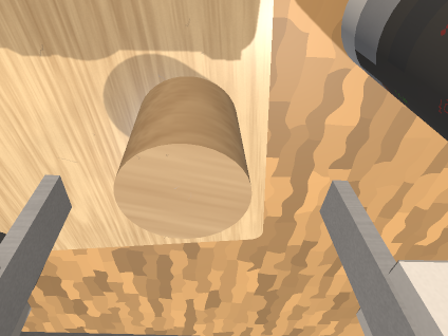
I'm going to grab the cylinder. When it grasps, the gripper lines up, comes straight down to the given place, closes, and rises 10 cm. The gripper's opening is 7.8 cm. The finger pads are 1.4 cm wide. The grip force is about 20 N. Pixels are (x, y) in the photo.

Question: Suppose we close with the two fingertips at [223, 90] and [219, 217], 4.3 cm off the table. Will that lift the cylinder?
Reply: Yes
